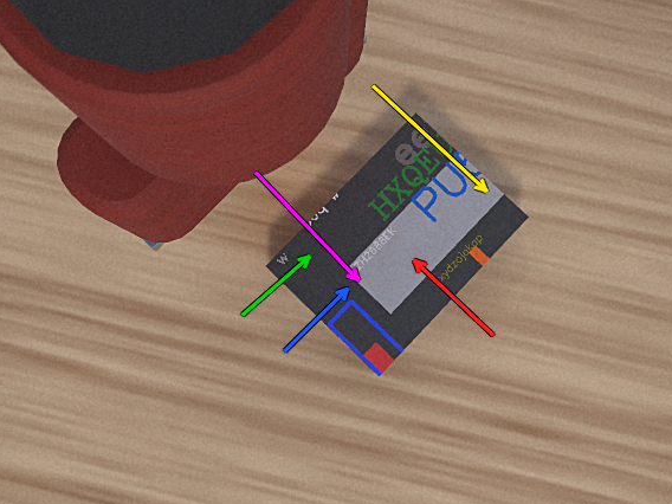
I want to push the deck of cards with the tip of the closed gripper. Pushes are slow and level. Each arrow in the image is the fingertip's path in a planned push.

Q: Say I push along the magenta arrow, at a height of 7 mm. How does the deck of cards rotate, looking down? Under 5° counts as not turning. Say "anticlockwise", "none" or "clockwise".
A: anticlockwise
